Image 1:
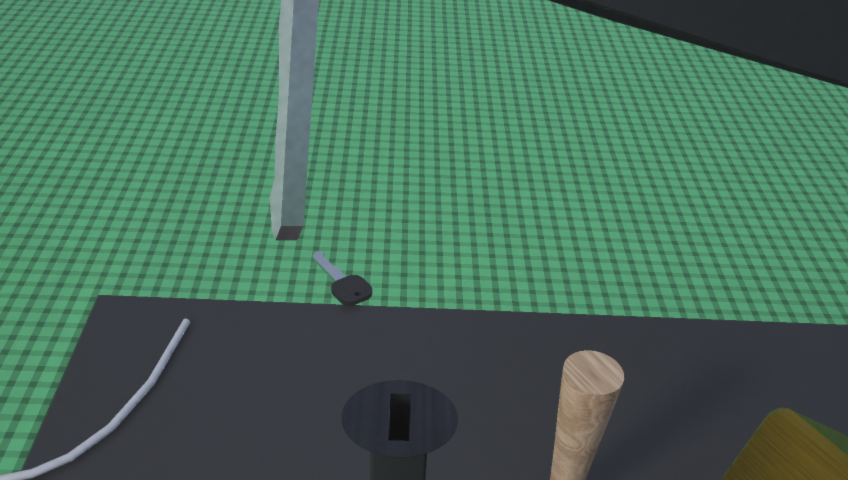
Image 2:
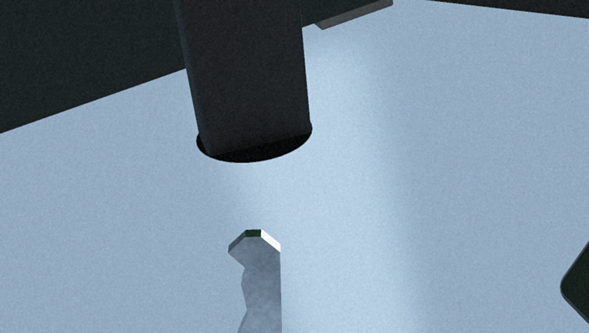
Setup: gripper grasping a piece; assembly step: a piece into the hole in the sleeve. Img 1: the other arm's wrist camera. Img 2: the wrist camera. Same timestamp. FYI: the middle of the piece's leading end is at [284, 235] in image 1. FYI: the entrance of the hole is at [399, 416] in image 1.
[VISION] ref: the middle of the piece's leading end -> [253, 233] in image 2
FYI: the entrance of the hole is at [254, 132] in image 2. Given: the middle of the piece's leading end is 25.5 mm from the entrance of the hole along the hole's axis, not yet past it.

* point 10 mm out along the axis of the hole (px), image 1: [402, 352]
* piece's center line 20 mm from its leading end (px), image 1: [295, 57]
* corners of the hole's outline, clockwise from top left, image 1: [390, 393], [410, 394], [409, 441], [388, 440]
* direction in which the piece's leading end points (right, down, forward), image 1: [-0.12, 0.92, 0.38]
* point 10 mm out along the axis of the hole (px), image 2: [263, 197]
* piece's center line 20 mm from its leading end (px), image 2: [257, 328]
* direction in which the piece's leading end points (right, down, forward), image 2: [-0.01, -0.90, -0.43]
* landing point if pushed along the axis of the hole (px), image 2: [230, 92]
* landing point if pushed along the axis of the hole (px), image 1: [291, 413]
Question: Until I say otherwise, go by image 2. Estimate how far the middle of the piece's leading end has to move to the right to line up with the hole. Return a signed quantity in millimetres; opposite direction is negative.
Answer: 2.3
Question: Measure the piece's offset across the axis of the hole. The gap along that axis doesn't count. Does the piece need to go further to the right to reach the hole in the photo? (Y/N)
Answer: Y
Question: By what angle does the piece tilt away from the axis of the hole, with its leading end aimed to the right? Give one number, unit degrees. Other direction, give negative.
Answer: 6
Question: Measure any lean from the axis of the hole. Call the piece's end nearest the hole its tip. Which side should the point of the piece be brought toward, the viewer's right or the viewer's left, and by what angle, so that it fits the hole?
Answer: The viewer's left, 6°
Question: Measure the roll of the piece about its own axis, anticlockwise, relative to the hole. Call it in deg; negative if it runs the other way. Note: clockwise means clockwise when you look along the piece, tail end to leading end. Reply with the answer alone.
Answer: 16
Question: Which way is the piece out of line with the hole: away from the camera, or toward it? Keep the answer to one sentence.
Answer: It is out of line away from the camera.
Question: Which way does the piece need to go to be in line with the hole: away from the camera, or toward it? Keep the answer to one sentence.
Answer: It needs to go toward the camera.
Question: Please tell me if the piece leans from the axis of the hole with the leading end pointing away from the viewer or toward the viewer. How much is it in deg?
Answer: away, 5 degrees
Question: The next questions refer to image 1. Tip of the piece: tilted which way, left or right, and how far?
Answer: 5° to the left
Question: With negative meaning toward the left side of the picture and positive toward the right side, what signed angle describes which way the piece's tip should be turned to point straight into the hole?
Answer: +5°
